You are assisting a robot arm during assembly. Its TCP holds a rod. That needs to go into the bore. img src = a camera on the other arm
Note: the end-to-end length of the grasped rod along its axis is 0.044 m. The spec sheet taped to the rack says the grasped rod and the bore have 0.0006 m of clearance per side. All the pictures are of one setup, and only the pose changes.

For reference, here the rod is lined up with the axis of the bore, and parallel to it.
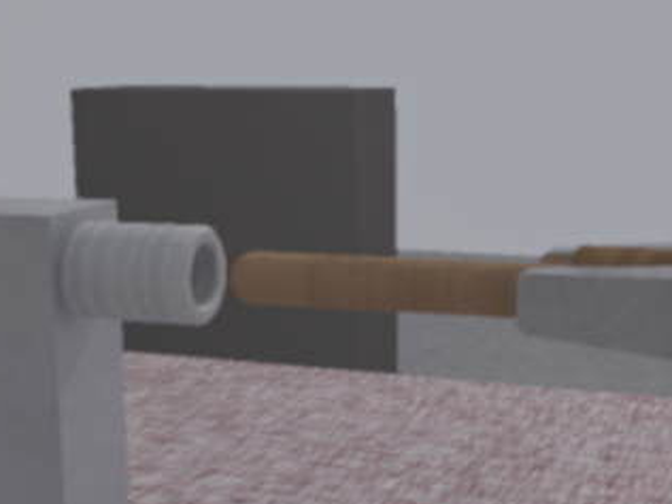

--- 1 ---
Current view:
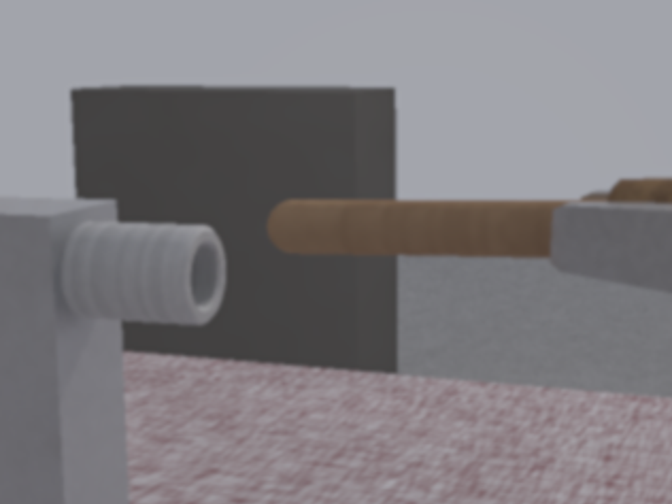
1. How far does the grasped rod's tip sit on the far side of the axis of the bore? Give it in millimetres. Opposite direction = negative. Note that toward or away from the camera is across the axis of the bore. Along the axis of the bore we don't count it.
-1
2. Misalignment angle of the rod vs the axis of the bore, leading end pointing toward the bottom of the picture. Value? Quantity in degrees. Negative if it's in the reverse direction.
1.1
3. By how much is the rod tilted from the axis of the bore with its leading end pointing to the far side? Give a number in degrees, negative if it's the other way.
7.0
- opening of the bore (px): (206, 275)
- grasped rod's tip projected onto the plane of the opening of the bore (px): (202, 223)
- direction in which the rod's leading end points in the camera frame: [-0.93, -0.02, 0.38]

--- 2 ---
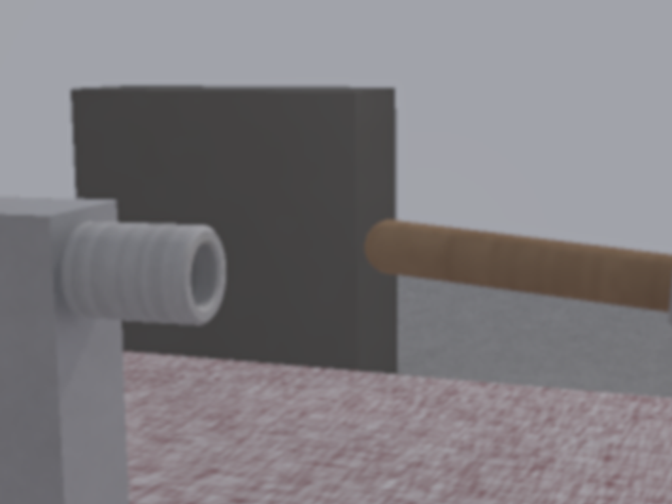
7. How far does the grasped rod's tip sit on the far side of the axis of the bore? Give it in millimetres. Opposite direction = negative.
-1
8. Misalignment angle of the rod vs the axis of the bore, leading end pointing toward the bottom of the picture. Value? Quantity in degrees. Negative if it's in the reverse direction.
-4.9
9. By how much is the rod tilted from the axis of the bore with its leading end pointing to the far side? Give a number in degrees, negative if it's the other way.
3.0
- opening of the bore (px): (206, 275)
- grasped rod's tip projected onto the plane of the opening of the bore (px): (205, 237)
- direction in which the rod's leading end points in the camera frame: [-0.94, -0.12, 0.31]

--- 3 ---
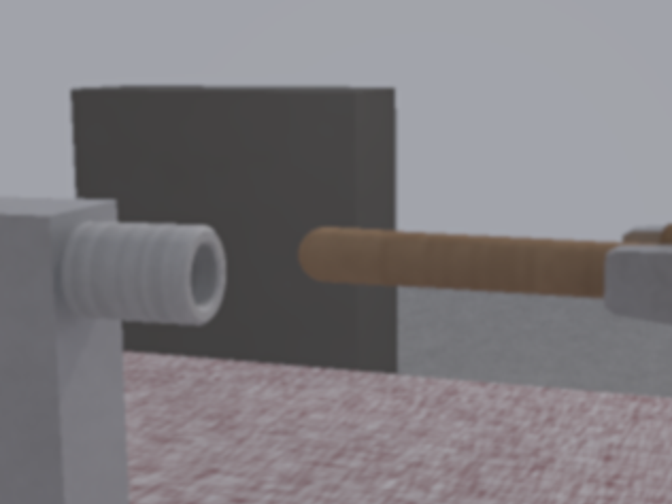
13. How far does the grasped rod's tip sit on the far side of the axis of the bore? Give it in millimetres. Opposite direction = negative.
-2
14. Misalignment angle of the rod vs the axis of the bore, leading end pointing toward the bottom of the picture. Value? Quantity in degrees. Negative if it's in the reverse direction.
-0.7
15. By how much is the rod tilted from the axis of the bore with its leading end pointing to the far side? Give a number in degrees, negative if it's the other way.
-0.2
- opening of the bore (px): (206, 275)
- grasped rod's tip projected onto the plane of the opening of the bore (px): (198, 248)
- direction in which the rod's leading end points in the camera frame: [-0.96, -0.05, 0.26]

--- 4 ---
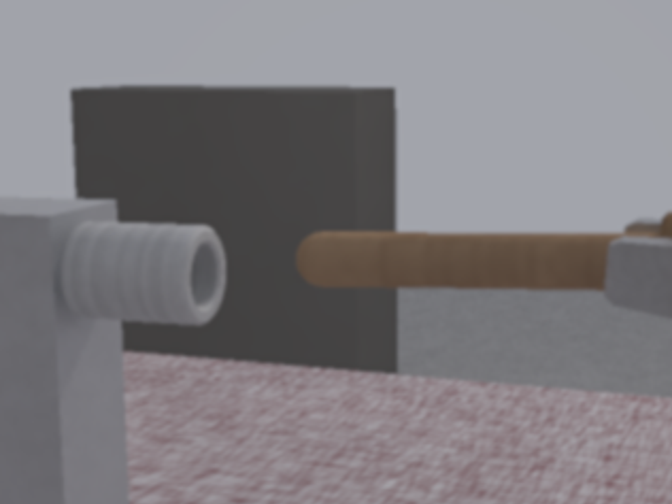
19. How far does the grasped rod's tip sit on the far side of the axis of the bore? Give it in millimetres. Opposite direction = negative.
-3
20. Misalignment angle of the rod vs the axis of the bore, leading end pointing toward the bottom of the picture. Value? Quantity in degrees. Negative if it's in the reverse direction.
1.9
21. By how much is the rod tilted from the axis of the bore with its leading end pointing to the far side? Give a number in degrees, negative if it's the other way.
-1.6
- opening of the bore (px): (206, 275)
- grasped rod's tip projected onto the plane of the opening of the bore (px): (194, 254)
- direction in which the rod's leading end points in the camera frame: [-0.97, -0.01, 0.24]

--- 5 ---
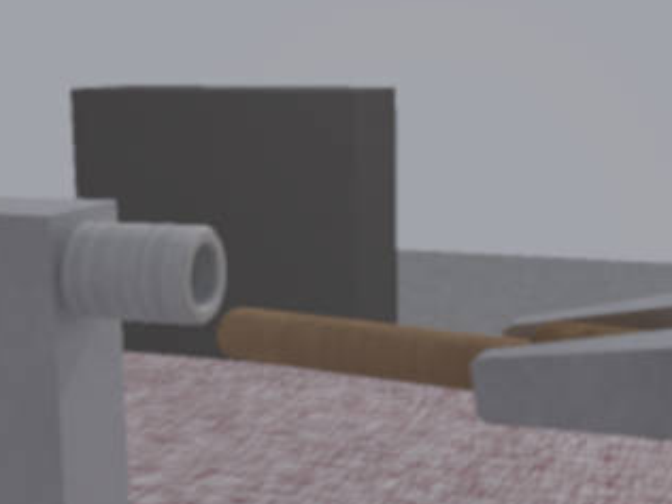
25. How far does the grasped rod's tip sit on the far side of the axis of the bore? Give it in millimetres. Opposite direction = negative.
0
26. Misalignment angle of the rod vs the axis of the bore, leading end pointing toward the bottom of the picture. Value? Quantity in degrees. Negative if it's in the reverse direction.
-2.7
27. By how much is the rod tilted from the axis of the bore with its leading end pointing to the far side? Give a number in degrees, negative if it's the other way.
11.5
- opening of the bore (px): (206, 275)
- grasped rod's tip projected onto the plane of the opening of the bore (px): (205, 330)
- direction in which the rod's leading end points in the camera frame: [-0.89, -0.07, 0.45]

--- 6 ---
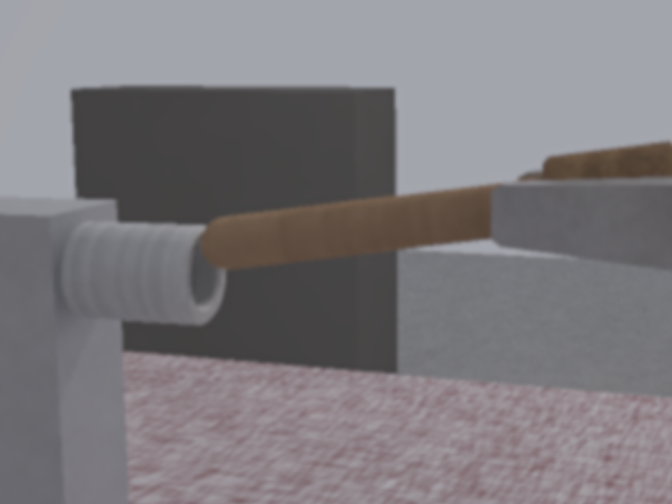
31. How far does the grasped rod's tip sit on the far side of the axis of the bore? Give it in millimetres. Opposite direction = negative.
-2
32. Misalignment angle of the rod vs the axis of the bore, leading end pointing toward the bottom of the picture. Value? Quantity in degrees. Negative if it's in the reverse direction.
8.8
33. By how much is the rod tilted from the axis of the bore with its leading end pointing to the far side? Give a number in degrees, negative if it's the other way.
-4.3
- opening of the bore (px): (206, 275)
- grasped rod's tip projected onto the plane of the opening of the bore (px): (198, 246)
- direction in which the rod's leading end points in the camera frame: [-0.98, 0.11, 0.19]

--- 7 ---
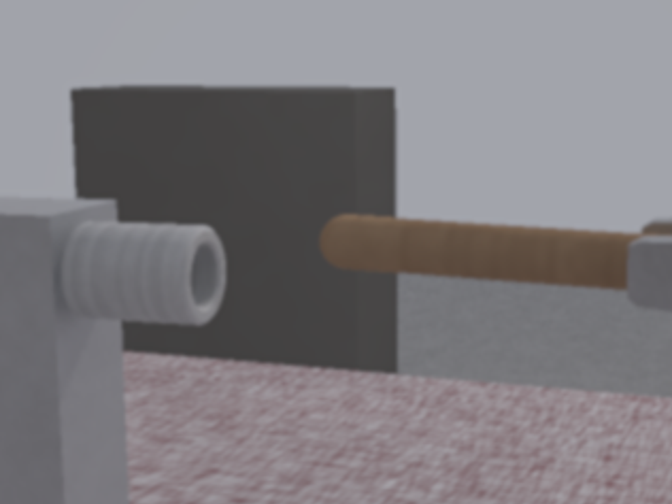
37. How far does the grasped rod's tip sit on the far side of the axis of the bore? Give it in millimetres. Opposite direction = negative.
-1
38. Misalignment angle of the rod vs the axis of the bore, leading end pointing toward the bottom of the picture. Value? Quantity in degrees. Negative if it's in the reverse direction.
-1.7
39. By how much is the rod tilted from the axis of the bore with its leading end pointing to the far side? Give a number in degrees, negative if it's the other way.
1.1
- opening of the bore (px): (206, 275)
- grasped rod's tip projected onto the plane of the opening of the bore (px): (201, 235)
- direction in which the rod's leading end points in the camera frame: [-0.96, -0.07, 0.28]
